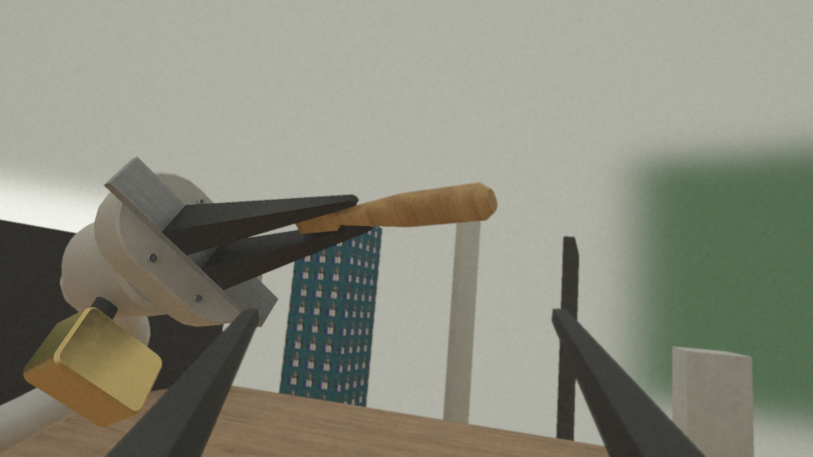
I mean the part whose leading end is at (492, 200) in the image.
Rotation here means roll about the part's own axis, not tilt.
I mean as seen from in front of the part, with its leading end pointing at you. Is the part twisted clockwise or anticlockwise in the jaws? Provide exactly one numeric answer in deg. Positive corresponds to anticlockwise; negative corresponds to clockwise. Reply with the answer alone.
-8.8
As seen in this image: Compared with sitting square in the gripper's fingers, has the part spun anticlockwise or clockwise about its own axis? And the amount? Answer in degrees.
clockwise, 8.8°
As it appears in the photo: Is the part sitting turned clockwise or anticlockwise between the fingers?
clockwise
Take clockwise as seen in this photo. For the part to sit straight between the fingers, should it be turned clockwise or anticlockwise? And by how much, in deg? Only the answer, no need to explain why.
anticlockwise, 8.8°
